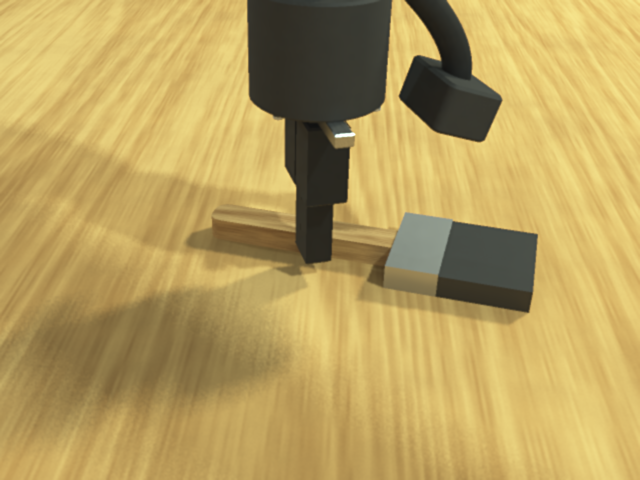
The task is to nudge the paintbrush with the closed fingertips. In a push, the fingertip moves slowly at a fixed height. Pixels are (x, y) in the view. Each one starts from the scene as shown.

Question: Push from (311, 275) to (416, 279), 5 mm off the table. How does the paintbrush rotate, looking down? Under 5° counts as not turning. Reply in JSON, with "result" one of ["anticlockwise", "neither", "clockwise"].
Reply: {"result": "anticlockwise"}

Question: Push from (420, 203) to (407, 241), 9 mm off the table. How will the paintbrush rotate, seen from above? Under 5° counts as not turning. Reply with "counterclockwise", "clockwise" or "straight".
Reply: straight

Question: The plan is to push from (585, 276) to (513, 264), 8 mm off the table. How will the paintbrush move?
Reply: It slides along with almost no turn.

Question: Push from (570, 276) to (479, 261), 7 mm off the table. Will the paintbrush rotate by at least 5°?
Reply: No.

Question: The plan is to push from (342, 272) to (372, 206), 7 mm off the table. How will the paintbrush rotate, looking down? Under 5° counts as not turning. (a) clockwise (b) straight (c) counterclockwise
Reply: a

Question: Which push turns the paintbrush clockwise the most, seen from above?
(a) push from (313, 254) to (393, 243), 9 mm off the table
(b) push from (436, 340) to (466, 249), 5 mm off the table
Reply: (a)

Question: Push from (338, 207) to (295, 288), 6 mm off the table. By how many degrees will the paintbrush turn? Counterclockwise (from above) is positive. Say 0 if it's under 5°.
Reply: 43

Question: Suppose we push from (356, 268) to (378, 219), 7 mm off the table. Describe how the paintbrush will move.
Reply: It slides, and turns clockwise by about 30° (seen from above).

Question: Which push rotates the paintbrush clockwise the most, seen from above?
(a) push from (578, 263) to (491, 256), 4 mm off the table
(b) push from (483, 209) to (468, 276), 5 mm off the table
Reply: (b)

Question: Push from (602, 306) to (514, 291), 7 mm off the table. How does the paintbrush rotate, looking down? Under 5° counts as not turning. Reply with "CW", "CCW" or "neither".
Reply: neither
